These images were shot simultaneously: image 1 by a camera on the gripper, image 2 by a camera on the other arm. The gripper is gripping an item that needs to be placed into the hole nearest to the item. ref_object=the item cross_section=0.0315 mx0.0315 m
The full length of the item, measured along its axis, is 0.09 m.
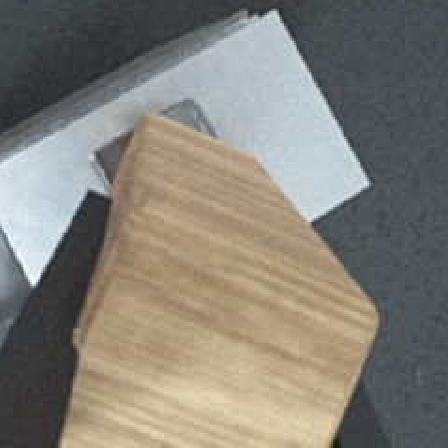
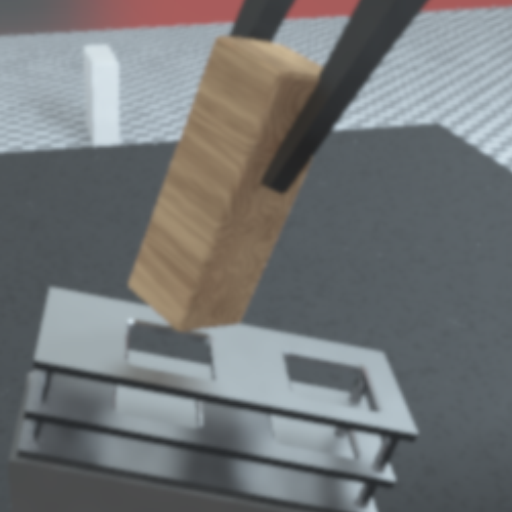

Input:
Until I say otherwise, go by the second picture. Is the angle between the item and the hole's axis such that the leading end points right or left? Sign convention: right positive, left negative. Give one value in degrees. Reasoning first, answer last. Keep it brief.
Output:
Leading end at x=183, y=305
50 mm back along its center line: x=233, y=177
If it were straight, that would be at x=219, y=174
The difference has a component of 14.7 px right
At about 3.05 px/mm, that's 14.7 / 3.05 = 4.8 mm
Its tail end leans asin(4.8 / 50) = 6° that way, so its leading end points left
So: -6

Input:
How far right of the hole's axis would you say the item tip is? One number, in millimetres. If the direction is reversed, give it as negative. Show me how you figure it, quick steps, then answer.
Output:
Leading end at x=183, y=305, hole at x=171, y=348
Gap along the axis ≈ 18.1 mm
Pushed straight in, it lands at x=171, y=348
Its miss has a component of 0.1 px left
Scale that way ≈ 2.72 px/mm
Offset = 0.1 / 2.72 = 0.0 mm
So: 0.0
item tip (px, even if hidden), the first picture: x=177, y=193
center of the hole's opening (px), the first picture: x=169, y=179
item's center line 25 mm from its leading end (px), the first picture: x=182, y=222
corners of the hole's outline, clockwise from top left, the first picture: x=88, y=157, x=192, y=98, x=248, y=200, x=145, y=263
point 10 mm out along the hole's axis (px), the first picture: x=173, y=186
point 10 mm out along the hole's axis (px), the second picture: x=177, y=325
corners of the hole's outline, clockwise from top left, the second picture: x=129, y=319, x=211, y=335, x=216, y=379, x=127, y=362
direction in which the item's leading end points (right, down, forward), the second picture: [-0.28, 0.80, 0.53]
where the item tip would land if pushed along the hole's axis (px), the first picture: x=169, y=179
